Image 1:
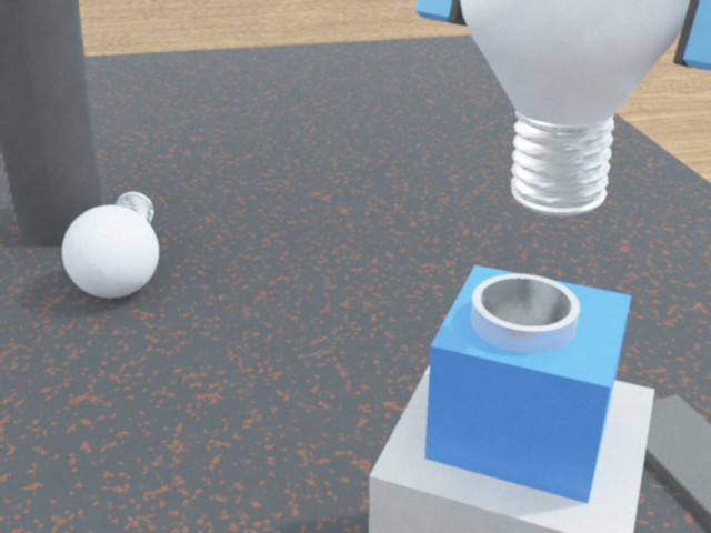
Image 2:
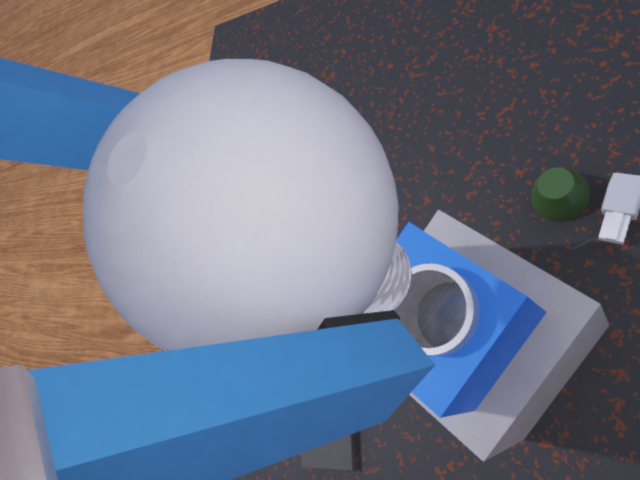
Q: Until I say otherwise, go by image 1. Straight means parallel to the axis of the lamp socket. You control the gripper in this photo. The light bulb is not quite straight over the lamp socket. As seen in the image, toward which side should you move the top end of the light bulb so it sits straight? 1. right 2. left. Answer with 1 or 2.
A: 1
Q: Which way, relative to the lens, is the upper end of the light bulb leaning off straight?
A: Toward the lens
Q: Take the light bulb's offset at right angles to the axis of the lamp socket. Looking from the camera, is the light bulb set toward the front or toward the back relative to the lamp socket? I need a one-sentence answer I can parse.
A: It is set toward the front.
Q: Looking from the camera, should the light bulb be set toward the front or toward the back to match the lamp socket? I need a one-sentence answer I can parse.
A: It should be set toward the back.
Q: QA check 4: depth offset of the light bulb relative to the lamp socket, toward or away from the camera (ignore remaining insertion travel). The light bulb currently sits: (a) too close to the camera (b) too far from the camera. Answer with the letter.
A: a
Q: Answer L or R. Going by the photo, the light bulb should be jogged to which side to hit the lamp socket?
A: L
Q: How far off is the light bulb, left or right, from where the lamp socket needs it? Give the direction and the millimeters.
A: 5.3 mm right
